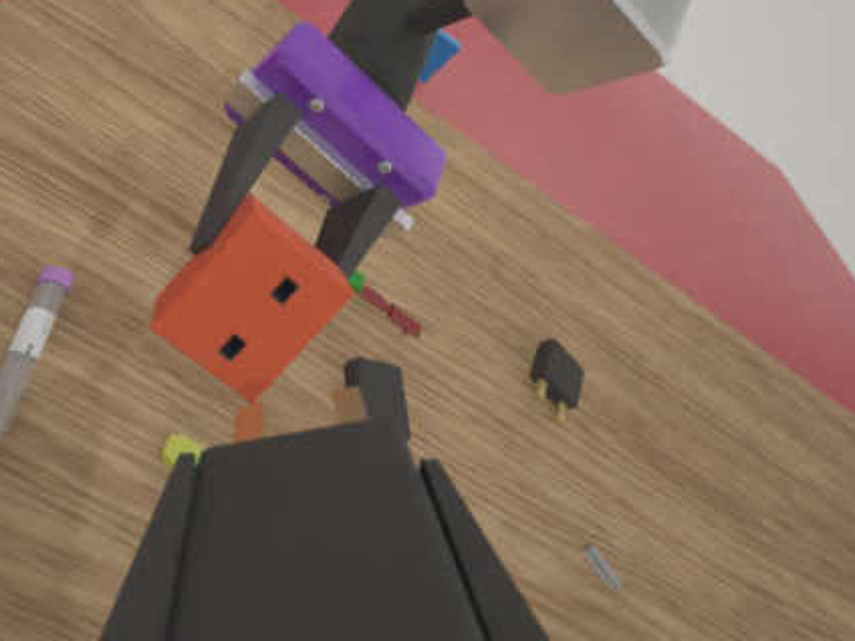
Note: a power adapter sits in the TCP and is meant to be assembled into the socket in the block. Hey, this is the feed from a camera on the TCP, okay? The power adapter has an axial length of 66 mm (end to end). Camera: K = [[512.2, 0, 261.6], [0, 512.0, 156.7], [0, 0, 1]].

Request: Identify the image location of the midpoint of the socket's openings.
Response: (258,319)
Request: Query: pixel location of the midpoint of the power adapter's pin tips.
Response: (298,403)
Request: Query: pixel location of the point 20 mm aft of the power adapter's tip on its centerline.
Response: (304,468)
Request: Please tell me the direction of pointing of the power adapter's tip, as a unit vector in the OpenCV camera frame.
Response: [0.01, -0.14, 0.99]
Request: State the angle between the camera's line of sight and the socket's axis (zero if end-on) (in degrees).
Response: 28°
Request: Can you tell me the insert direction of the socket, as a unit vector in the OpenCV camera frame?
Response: [-0.10, -0.17, 0.98]
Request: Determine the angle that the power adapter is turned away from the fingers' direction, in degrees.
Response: 12°
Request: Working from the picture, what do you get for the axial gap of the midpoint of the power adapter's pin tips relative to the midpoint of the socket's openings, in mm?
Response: 28.9 mm
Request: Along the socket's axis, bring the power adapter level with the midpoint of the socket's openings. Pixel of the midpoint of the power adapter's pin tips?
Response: (281,338)
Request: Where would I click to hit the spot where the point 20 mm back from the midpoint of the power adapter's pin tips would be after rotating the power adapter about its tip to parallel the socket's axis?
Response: (316,471)
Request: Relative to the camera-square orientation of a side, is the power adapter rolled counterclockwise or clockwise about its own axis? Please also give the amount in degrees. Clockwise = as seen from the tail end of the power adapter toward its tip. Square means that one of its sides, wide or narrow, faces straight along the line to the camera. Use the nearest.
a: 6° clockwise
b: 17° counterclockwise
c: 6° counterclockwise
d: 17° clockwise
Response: c
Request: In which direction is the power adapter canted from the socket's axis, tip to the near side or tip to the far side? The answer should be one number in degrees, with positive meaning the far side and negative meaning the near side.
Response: 3
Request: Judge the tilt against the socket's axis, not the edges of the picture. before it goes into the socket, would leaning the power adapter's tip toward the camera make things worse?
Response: no
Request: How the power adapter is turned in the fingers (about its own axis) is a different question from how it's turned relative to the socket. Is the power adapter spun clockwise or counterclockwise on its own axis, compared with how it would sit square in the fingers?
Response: Counterclockwise
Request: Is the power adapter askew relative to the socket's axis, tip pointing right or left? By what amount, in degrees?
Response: Right, 6°
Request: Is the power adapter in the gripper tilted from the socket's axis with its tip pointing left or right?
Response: Right
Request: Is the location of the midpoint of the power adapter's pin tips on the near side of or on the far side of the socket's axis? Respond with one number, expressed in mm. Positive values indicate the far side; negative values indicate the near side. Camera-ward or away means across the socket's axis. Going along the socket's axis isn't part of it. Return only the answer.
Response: 7.2
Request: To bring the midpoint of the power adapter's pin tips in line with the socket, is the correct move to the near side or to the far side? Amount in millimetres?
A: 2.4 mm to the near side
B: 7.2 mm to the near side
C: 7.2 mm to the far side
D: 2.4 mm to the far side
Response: B
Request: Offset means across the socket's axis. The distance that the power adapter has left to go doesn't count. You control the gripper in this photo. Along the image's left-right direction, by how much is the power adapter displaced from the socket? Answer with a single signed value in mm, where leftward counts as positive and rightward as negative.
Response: -5.1 mm
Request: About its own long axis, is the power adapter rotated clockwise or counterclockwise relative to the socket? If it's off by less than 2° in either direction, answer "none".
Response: Clockwise
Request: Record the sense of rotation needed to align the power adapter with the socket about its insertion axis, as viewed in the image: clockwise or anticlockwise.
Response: anticlockwise
